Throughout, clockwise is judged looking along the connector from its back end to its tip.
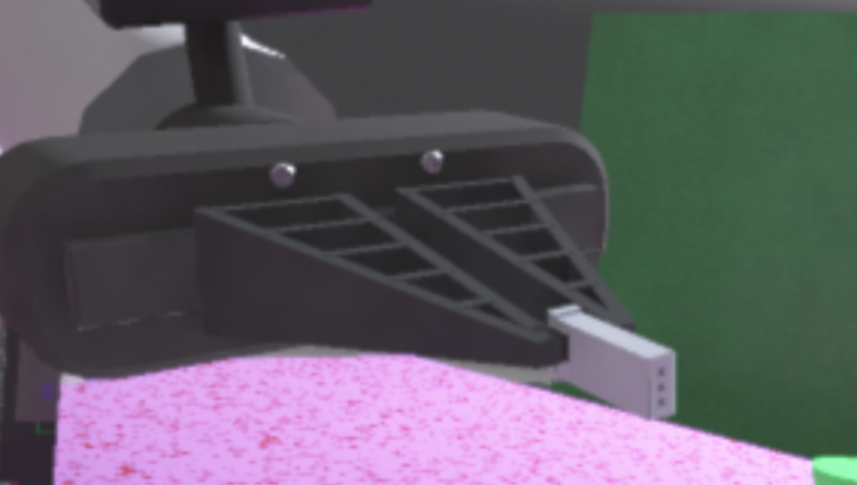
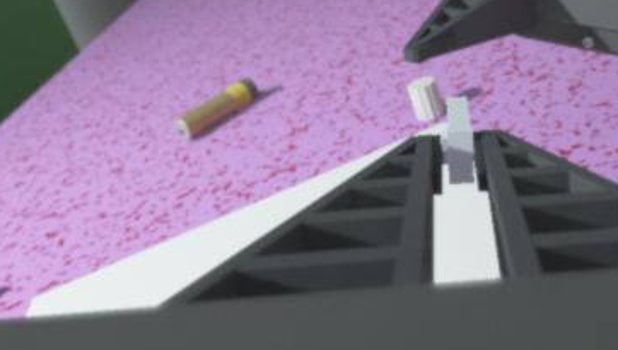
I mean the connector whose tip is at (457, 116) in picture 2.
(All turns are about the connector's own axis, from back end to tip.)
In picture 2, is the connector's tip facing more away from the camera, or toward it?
away
